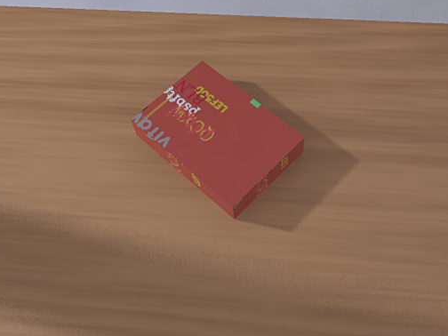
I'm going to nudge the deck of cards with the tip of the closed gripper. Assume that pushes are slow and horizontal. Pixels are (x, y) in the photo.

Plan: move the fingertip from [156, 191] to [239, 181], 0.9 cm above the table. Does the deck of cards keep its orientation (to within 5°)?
No.
